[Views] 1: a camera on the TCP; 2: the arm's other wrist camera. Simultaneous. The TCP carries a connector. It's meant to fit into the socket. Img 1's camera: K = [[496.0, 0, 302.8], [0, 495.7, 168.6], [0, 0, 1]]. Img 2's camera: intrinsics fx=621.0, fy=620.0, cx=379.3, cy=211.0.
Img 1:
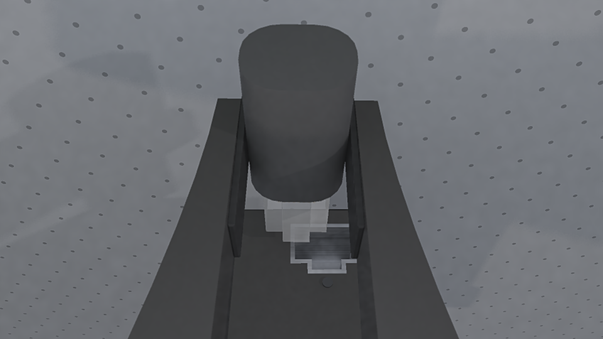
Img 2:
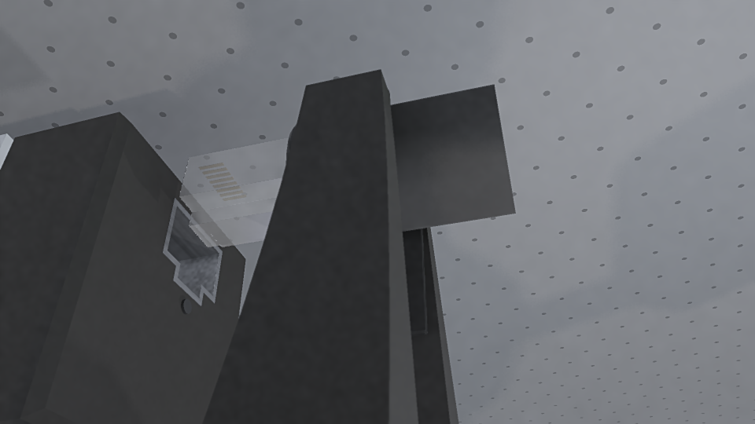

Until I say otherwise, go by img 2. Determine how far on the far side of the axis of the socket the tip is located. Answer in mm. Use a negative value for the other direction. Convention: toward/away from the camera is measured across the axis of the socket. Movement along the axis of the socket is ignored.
-2.4
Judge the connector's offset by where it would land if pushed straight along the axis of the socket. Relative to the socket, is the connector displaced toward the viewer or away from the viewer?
Toward the viewer
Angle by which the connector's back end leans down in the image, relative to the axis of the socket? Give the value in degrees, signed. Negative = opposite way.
1
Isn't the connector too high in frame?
Yes
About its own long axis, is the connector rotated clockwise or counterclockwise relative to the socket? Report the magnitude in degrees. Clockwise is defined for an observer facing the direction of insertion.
clockwise, 1°
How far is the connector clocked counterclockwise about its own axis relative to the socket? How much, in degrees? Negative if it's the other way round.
-1
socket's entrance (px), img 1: (325, 243)
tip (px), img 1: (296, 217)
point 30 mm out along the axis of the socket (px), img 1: (335, 141)
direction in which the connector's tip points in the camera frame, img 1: [-0.02, 0.61, 0.79]
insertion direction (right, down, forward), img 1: [-0.01, 0.63, 0.77]
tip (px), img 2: (204, 203)
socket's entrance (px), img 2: (195, 252)
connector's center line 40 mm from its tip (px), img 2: (501, 150)
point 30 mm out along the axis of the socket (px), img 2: (401, 213)
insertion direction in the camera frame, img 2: [-0.96, 0.18, 0.20]
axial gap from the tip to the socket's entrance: 4.1 mm
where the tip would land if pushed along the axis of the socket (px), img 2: (177, 209)
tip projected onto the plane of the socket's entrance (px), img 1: (296, 229)
